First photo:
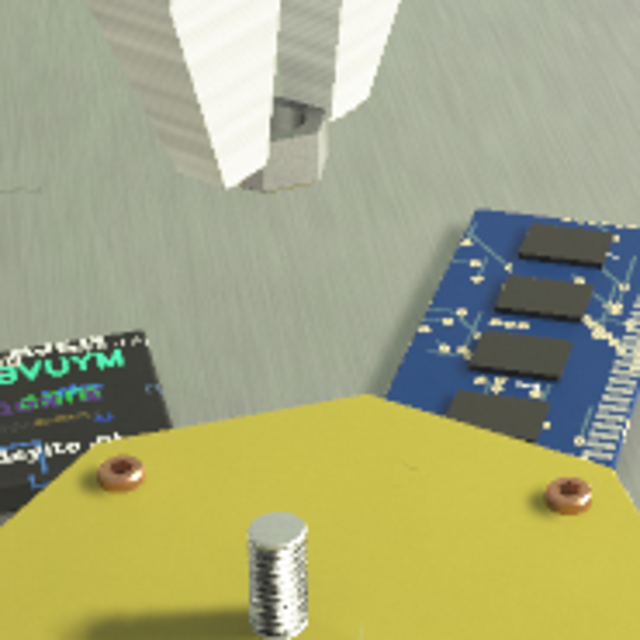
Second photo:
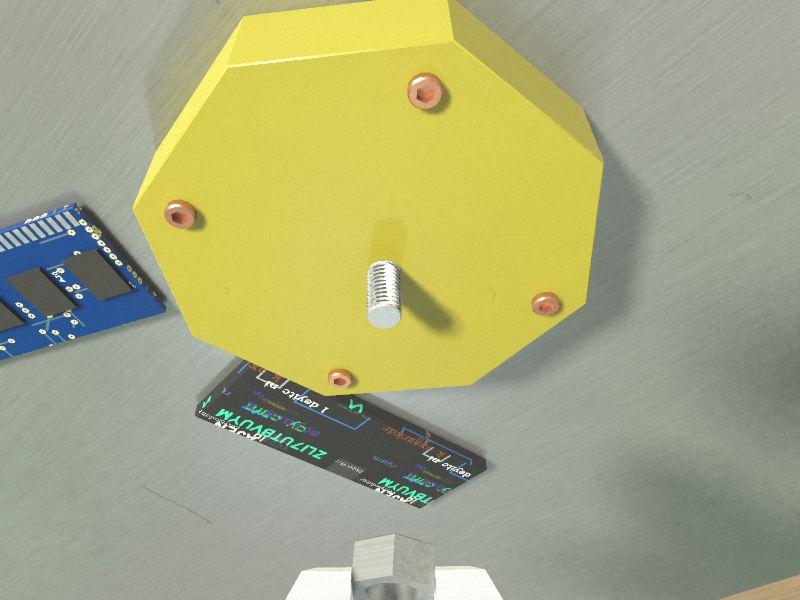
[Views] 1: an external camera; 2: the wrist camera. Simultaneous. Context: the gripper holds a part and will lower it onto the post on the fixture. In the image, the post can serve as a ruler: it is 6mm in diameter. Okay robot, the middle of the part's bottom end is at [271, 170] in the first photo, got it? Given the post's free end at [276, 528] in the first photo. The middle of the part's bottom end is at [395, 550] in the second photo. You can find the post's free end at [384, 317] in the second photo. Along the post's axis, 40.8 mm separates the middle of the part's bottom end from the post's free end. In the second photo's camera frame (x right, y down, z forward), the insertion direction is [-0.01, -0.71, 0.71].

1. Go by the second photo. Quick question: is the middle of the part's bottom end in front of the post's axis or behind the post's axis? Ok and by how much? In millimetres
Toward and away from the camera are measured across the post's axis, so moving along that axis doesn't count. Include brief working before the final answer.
The second photo: leading end at [395, 550], post at [384, 317]
The first photo: leading end at [271, 170], post at [276, 528]
Let g be the gap along the axis, d the offset away from the second photo's camera, and s the offset to the right in the second photo
s ≈ 1.3 mm
In the second photo it looks 28.7 mm out along the axis: 0.73 g + 0.69 d - 0.01 s = 28.7
In the first photo it looks 0.2 mm across the axis (right is positive): -0.77 d - 0.63 s = 0.2
Solving: g = 40.6 mm, d = -1.3 mm
Answer: 1.3 mm in front
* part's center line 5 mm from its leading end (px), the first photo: [271, 120]
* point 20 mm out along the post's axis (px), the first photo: [273, 352]
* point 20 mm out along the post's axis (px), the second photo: [384, 417]
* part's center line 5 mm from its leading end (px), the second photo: [392, 592]
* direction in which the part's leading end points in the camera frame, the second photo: [0.06, -0.74, 0.67]
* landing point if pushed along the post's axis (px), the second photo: [391, 311]
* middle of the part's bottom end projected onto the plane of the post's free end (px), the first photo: [279, 540]
